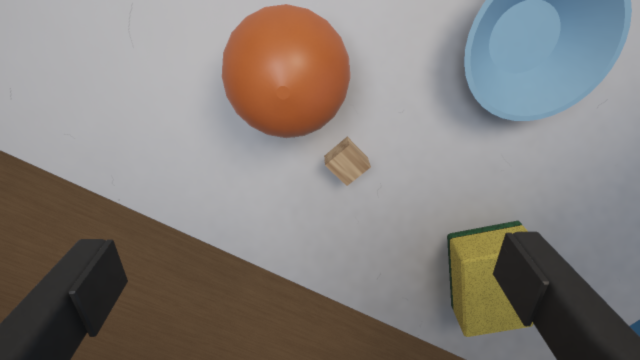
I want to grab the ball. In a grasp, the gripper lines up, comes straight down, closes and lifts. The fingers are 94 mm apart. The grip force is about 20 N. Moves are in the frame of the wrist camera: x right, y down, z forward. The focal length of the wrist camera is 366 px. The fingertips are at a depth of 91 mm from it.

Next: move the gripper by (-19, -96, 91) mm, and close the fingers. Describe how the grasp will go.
It slips out as the fingers close.
